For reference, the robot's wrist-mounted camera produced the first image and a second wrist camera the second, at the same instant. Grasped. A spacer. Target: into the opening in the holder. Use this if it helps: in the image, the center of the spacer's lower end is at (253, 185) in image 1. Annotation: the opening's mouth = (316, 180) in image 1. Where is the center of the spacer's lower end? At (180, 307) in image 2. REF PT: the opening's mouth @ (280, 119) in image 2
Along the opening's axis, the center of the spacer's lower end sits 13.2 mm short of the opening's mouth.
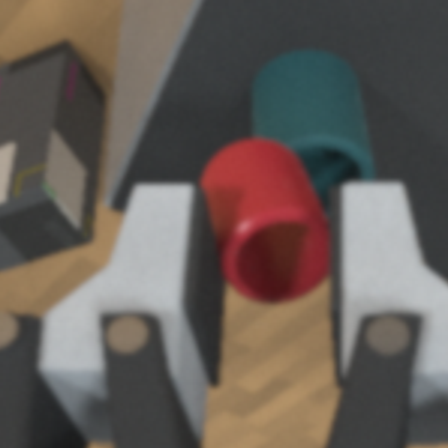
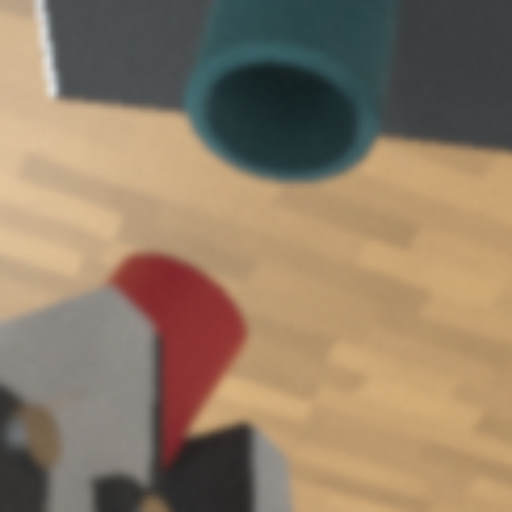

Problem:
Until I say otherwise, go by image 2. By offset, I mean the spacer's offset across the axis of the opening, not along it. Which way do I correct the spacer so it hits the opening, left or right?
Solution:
right
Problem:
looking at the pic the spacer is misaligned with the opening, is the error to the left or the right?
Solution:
to the left
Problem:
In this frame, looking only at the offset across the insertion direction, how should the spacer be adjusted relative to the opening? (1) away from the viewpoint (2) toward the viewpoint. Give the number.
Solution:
2
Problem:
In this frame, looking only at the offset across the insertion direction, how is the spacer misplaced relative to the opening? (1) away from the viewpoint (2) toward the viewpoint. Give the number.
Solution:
1
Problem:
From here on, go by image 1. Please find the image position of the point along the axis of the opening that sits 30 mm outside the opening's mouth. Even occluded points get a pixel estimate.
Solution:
(334, 328)
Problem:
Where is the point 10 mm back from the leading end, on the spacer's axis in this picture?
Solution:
(266, 221)
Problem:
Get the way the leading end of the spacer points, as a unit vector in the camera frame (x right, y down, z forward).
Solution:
[-0.28, -0.41, 0.87]
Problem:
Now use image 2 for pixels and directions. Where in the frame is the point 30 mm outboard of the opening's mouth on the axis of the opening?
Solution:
(223, 368)
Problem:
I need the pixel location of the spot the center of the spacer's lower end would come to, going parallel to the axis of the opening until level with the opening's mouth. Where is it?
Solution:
(205, 209)
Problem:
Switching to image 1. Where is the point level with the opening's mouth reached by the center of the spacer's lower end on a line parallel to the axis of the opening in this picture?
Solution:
(249, 124)
